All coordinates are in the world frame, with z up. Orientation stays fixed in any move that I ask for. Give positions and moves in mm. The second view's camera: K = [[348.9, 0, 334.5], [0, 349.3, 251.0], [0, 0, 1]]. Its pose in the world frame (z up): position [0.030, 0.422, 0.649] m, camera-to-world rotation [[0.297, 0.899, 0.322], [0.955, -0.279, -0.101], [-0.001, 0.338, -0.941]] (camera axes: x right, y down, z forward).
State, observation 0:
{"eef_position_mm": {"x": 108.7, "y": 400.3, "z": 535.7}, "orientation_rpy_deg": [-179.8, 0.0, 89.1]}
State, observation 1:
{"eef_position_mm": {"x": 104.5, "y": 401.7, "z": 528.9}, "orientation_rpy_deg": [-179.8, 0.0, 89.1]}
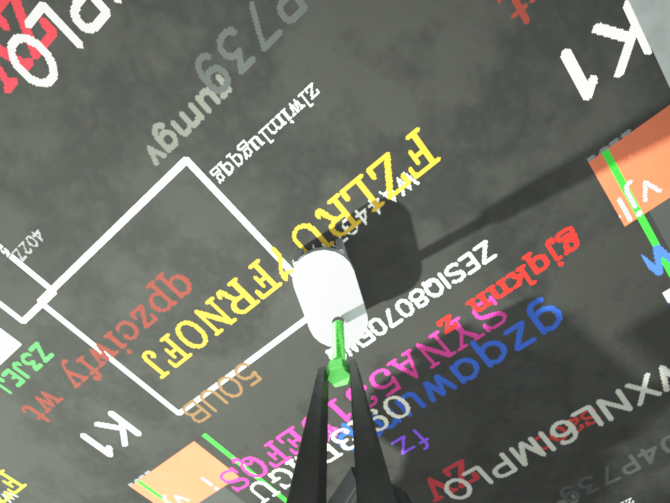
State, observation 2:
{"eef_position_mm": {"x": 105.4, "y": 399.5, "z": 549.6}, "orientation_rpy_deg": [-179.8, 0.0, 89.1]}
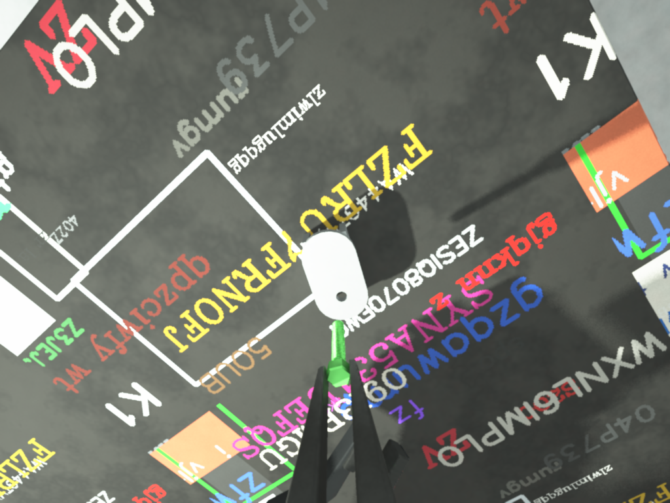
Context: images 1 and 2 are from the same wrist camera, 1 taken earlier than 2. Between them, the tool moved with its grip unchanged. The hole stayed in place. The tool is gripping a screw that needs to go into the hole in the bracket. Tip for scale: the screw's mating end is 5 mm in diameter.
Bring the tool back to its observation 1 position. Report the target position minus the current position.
{"x": -0.9, "y": 2.2, "z": -20.7}
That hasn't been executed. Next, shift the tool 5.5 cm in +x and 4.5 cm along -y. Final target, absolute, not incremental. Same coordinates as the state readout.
{"x": 160.4, "y": 354.5, "z": 549.6}
